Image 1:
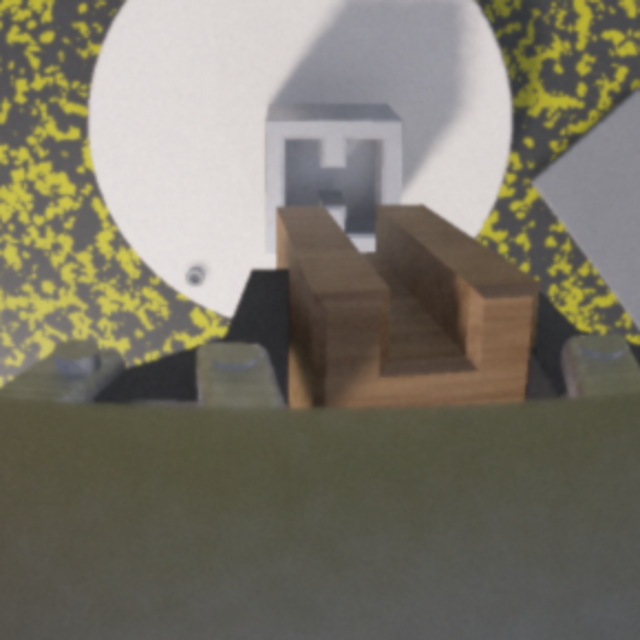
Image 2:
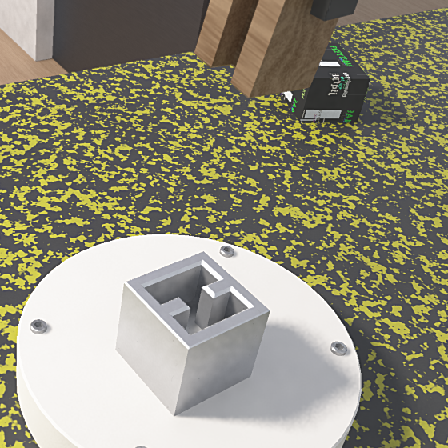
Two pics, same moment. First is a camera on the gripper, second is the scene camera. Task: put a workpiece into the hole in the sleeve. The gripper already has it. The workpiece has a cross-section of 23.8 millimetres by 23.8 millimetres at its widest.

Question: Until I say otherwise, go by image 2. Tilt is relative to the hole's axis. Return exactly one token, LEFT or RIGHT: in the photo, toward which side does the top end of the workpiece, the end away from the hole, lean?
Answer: RIGHT
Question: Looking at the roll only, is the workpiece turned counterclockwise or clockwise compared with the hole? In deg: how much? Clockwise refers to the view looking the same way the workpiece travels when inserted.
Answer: 0°
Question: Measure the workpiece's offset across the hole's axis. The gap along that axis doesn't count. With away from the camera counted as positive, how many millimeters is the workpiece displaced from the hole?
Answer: 4.7 mm
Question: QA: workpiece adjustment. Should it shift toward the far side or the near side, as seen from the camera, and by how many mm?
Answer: Near side, 4.7 mm
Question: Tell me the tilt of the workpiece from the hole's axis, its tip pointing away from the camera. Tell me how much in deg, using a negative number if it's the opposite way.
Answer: 0
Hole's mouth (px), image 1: (333, 187)
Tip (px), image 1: (348, 275)
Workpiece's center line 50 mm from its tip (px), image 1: (426, 398)
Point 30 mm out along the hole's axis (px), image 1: (340, 218)
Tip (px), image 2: (250, 73)
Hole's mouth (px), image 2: (196, 295)
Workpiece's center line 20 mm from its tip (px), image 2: (275, 6)
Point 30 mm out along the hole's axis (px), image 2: (211, 225)
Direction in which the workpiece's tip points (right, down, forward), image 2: [-0.23, 0.75, 0.62]
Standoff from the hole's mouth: 0.0808 m
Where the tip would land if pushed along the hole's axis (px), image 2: (203, 287)
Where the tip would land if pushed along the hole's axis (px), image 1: (326, 170)
